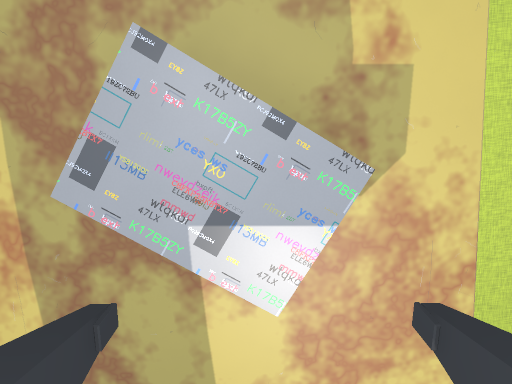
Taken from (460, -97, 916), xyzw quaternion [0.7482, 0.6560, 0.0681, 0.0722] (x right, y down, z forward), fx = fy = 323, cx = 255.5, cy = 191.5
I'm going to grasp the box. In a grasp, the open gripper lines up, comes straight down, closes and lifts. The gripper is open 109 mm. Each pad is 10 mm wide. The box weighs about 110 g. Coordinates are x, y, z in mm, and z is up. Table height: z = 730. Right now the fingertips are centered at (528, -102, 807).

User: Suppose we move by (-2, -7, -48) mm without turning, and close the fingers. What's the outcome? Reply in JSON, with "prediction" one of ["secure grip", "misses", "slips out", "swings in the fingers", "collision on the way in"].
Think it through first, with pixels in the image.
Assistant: Open fingertips: (142, 260) and (354, 259)
Their height above the table: 29 mm
Way in: clear.
The fingers overlap it by 22 mm from their tips.
They meet a corner or a slope.
That's too steep for friction to hold.
Answer: {"prediction": "slips out"}

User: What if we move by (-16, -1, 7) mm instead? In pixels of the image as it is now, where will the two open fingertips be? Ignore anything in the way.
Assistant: (97, 284) and (419, 284)
